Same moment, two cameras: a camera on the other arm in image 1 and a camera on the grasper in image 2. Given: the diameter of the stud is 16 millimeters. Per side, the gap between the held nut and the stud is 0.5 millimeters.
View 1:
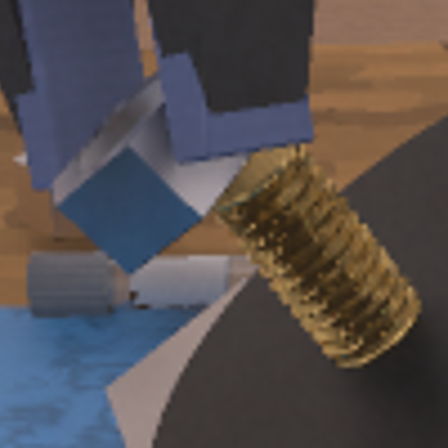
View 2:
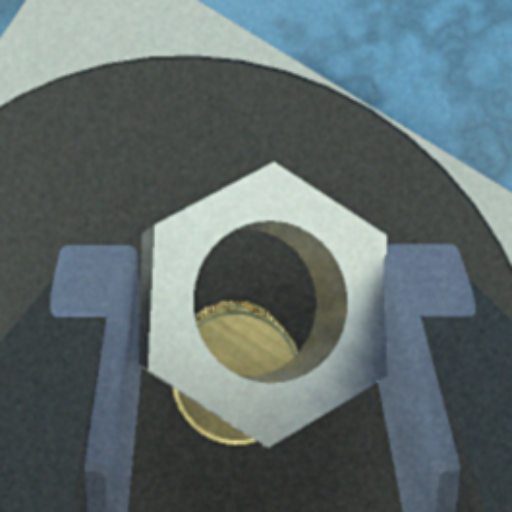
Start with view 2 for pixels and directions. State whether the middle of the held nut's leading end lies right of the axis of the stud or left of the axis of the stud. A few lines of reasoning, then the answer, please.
Leading end at (247,301), stud at (236,377)
Gap along the axis ≈ 3.1 mm
Pushed straight on, it lands at (246,300)
Its miss has a component of 10.4 px right
Scale that way ≈ 8.32 px/mm
Offset = 10.4 / 8.32 = 1.2 mm
So: right
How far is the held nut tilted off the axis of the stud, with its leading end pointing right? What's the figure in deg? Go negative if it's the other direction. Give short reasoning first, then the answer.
Leading end at (247,301)
10 mm back along its center line: (264,300)
If it were straight, that would be at (249,304)
The difference has a component of 15.4 px right
At about 9.12 px/mm, that's 15.4 / 9.12 = 1.7 mm
Its rear end leans asin(1.7 / 10) = 10° that way, so its leading end points left
So: -10
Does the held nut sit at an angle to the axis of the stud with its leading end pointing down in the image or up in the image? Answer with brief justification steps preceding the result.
Leading end at (247,301)
10 mm back along its center line: (264,300)
If it were straight, that would be at (249,304)
The difference has a component of 4.0 px up in the image
At about 9.37 px/mm, that's 4.0 / 9.37 = 0.4 mm
Its rear end leans asin(0.4 / 10) = 2° that way, so its leading end points down in the image
So: down
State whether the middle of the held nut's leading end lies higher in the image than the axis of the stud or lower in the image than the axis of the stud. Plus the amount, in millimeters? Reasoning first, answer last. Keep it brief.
Leading end at (247,301), stud at (236,377)
Gap along the axis ≈ 3.1 mm
Pushed straight on, it lands at (246,300)
Its miss has a component of 76.5 px up in the image
Scale that way ≈ 8.59 px/mm
Offset = 76.5 / 8.59 = 8.9 mm
So: higher, 8.9 mm
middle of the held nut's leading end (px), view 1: (193,196)
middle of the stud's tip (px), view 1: (249,167)
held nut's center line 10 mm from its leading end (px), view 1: (139,144)
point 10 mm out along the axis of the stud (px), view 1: (205,111)
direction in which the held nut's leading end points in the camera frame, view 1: [0.70, 0.64, 0.33]
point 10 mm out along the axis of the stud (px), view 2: (237,386)
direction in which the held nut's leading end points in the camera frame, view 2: [-0.16, 0.23, 0.96]
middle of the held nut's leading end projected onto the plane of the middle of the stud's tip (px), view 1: (206,212)
